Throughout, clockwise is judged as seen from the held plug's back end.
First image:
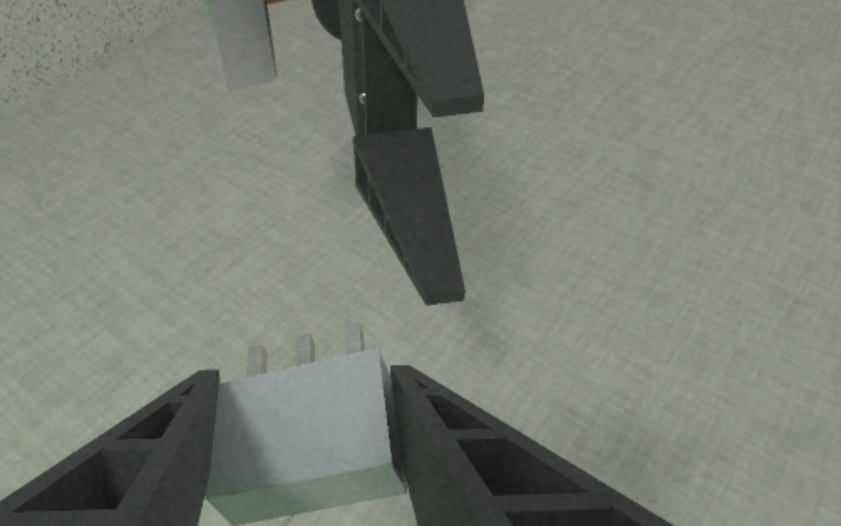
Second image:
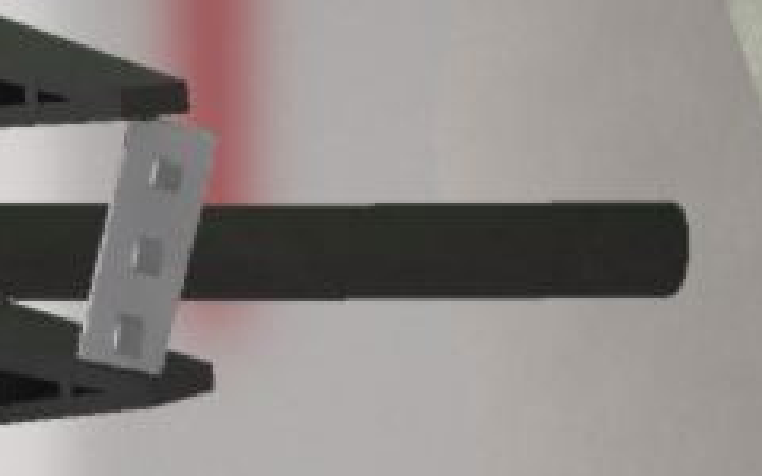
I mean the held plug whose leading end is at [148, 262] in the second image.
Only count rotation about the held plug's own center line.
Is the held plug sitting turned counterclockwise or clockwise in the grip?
Counterclockwise
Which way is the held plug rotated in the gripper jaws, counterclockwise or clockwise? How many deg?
Counterclockwise, 19°
